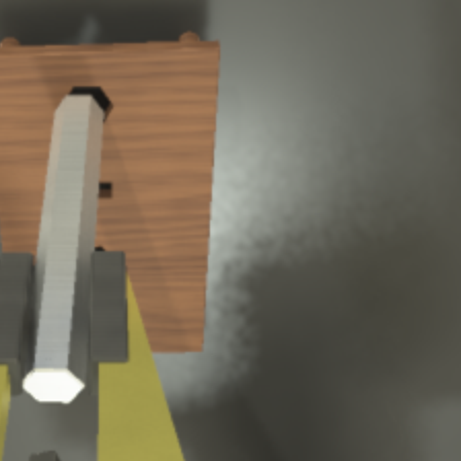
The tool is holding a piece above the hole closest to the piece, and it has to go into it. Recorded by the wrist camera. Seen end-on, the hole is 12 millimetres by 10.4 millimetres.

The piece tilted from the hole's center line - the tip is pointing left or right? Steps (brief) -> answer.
Tip at [79, 111]
50 mm back along its center line: [62, 279]
If it were straight, that would be at [73, 250]
The difference has a component of 9.8 px left
At about 5.43 px/mm, that's 9.8 / 5.43 = 1.8 mm
Its rear end leans asin(1.8 / 50) = 2° that way, so its tip points right
So: Right
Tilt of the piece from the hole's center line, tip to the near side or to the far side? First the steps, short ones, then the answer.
If it were straight, the piece would be seen about 30° from end-on
It's seen about 39° from end-on
Its rear end leans 39 - 30 = 9° to the far side, so its tip points to the near side
So: Near side
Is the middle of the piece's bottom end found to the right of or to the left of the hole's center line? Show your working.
Tip at [79, 111], hole at [87, 107]
Gap along the axis ≈ 0.9 mm
Pushed straight in, it lands at [79, 109]
Its miss has a component of 7.9 px left
Scale that way ≈ 4.43 px/mm
Offset = 7.9 / 4.43 = 1.8 mm
So: Left
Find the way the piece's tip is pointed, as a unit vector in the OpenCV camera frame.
[0.06, -0.74, 0.68]
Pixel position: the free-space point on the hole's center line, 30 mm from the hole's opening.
[85, 182]
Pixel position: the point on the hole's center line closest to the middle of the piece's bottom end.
[87, 109]
